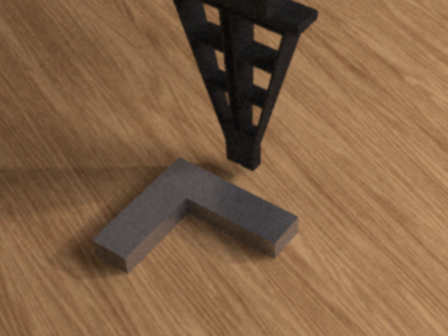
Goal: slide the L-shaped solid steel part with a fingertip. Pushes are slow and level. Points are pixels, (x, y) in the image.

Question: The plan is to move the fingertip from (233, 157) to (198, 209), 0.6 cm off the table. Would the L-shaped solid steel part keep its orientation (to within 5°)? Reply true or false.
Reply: true

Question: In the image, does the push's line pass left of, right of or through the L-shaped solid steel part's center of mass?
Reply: Through it

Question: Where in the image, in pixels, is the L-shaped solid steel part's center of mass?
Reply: (193, 214)

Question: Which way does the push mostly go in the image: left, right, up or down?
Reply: down
